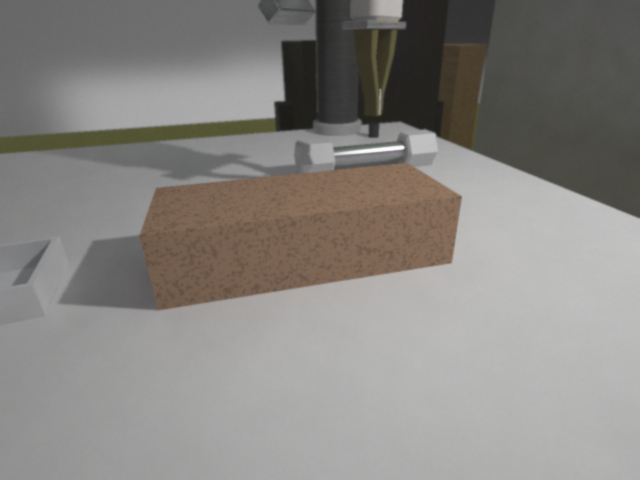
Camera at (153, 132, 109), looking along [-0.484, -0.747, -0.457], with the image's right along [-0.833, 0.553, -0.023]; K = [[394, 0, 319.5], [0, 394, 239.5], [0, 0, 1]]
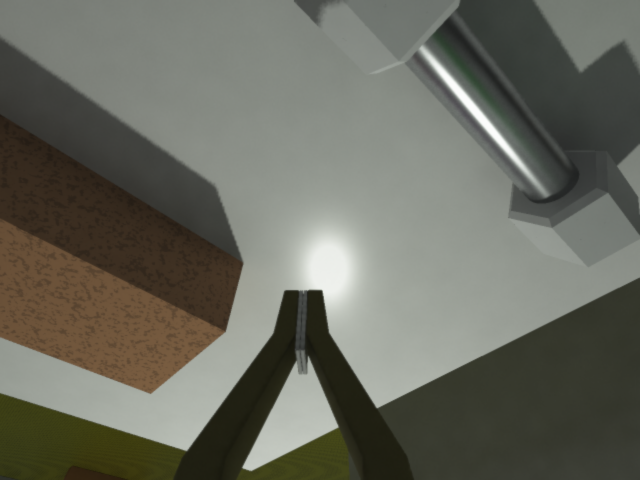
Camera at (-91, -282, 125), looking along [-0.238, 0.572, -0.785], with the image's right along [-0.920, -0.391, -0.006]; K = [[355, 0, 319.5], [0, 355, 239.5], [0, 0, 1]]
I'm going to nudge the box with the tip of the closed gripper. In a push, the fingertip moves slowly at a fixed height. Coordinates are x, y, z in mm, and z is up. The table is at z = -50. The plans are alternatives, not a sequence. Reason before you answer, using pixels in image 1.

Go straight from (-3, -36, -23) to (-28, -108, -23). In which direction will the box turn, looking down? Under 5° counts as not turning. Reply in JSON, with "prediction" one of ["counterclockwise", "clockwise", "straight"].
Center of mass: (302, 225)
Path: (379, 258) to (345, 214)
Looking along the push, its line passes 38 mm right of the center of mass.
Pushing on the right turns it counterclockwise.
Answer: {"prediction": "counterclockwise"}

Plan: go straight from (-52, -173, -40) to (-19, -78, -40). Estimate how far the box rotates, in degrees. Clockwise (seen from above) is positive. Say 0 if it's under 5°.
Center of mass: (302, 225)
Path: (325, 204) to (358, 250)
Looking along the push, its line passes 40 mm left of the center of mass.
Pushing on the left turns it clockwise.
Answer: 35
